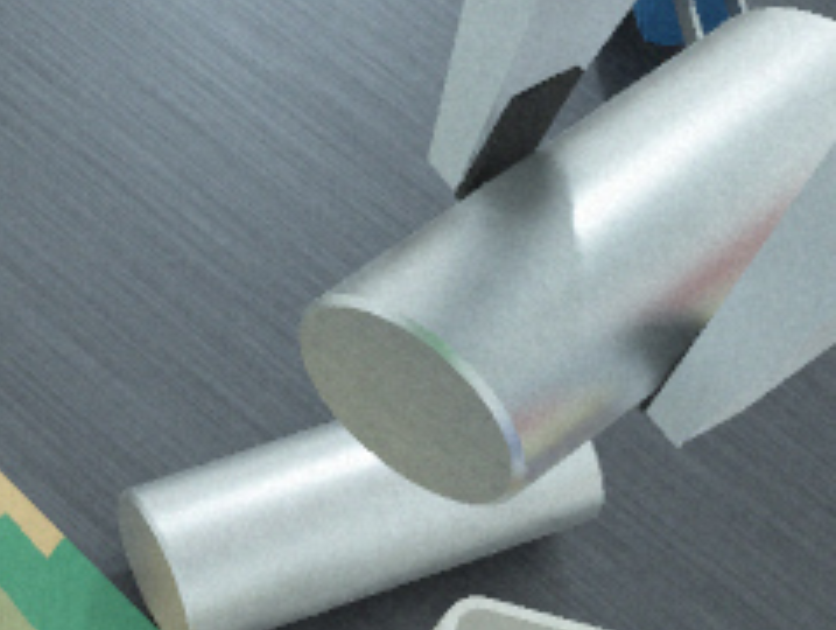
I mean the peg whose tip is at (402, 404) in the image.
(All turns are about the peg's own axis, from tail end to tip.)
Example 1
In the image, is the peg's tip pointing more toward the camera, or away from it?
Toward
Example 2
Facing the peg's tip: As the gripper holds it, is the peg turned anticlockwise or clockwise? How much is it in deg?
Anticlockwise, 11.4°
